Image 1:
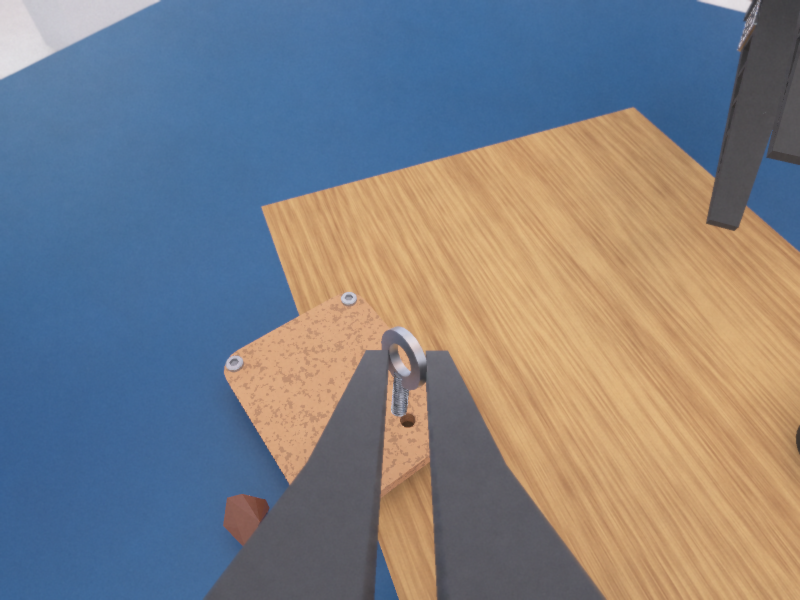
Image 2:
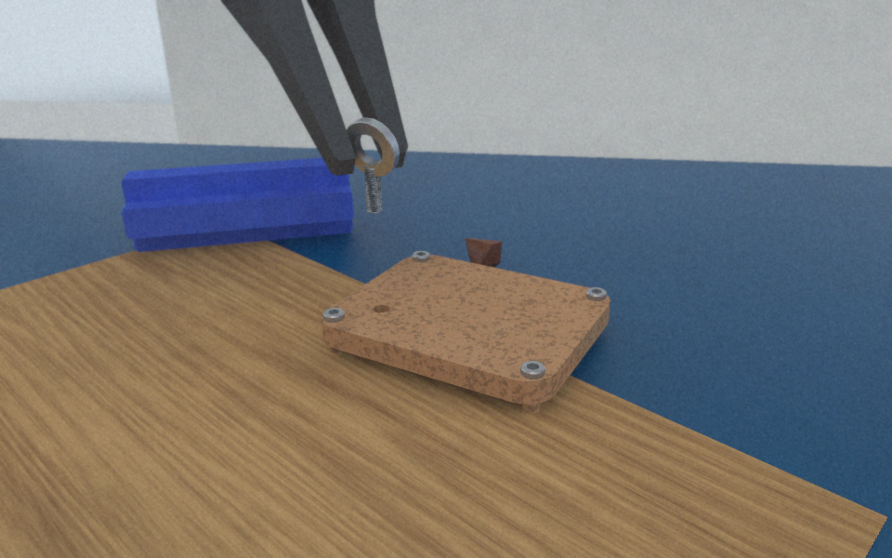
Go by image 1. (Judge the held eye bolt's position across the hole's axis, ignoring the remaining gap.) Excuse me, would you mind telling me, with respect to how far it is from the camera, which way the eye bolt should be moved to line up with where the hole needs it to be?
Farther from the camera

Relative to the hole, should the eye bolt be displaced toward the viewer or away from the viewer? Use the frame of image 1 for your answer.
Away from the viewer

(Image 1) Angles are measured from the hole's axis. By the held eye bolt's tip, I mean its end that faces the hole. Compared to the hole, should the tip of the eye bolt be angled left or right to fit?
Right.

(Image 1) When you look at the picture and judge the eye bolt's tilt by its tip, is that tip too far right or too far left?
The tip is too far left.

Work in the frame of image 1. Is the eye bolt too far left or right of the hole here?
left

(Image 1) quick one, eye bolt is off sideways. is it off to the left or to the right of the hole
to the left

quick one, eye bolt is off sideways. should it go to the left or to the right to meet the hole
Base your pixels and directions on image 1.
to the right

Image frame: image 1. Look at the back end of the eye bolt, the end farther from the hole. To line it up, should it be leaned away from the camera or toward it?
Toward it

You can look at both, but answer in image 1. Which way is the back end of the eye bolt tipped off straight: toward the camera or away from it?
The back end is tipped away from the camera.

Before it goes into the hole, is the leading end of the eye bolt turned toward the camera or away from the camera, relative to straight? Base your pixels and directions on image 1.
toward
